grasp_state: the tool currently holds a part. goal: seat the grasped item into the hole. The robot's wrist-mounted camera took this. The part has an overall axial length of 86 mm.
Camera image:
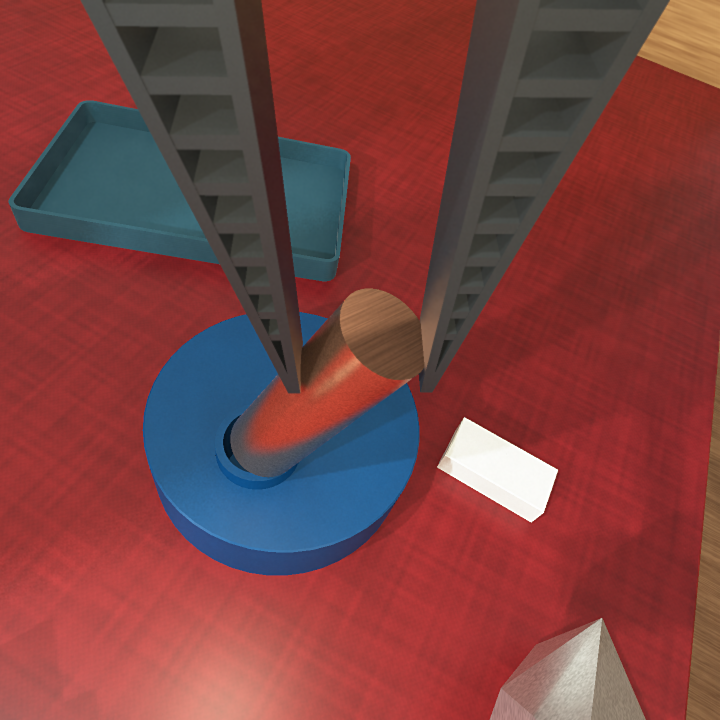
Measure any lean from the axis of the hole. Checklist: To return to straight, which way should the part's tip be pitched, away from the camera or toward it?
The tip should be pitched 6° toward the camera.

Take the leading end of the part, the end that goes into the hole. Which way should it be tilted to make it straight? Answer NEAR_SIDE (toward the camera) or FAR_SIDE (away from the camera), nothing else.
NEAR_SIDE

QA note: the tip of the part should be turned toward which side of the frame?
Right

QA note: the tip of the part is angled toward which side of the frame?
Left

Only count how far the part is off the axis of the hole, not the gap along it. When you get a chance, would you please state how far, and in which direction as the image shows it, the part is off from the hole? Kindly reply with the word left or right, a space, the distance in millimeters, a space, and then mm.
right 2.4 mm

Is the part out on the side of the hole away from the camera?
No

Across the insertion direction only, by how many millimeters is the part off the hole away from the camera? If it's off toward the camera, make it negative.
-3.5 mm

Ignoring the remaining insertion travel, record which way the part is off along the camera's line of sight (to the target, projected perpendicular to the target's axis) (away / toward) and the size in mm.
Toward, 3.5 mm
